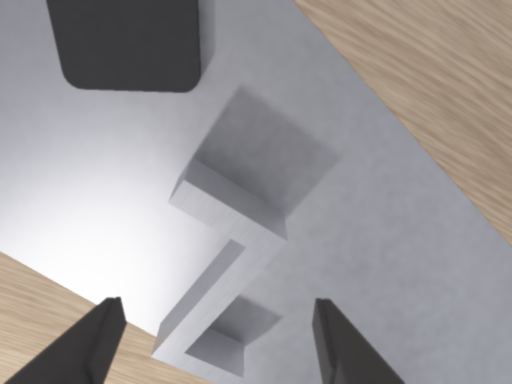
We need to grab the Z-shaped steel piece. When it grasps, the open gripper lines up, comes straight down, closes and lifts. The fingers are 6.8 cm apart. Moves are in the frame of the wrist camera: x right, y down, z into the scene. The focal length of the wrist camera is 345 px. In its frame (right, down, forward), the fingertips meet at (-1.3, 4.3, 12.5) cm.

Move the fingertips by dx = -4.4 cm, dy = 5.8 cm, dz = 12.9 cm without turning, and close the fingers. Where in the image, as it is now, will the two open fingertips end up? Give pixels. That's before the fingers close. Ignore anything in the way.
(132, 328) and (225, 328)

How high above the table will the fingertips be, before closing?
1.2 cm

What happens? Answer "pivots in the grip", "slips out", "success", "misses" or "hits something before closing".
pivots in the grip

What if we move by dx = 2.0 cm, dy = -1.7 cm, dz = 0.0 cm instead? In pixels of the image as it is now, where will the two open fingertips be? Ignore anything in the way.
(181, 261) and (369, 264)

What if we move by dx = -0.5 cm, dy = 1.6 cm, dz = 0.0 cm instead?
(110, 354) and (299, 355)
